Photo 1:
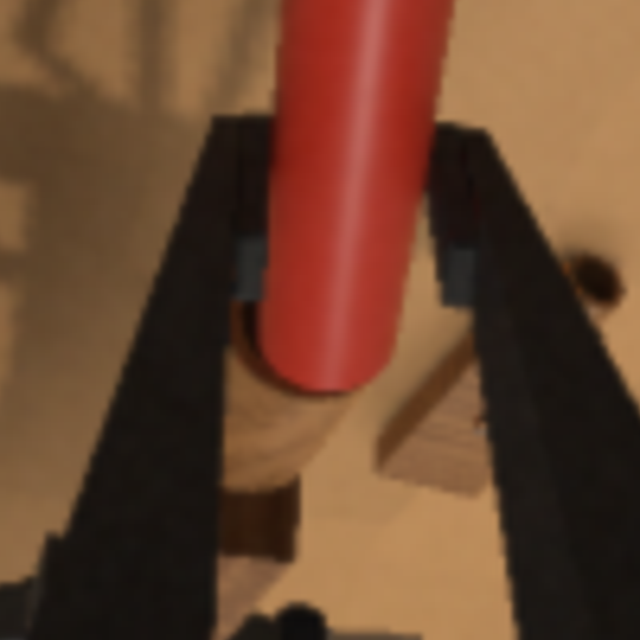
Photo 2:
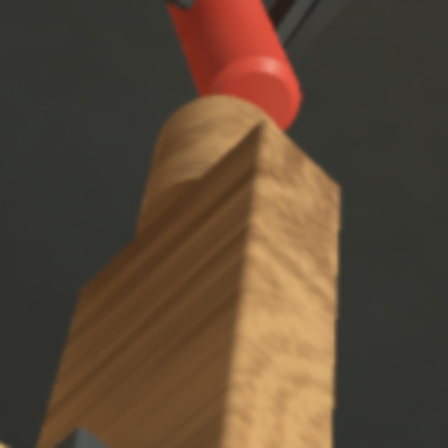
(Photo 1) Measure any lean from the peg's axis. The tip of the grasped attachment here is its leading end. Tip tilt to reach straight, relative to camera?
5° away from the camera.
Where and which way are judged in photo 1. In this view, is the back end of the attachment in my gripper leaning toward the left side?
Yes
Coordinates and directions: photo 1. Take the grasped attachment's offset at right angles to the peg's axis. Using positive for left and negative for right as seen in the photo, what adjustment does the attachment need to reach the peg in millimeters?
-2.1 mm
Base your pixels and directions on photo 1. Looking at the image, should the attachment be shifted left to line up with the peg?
No
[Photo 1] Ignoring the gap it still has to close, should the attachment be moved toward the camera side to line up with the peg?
Yes
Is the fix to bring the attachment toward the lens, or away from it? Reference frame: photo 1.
Toward the lens, 6.3 mm.
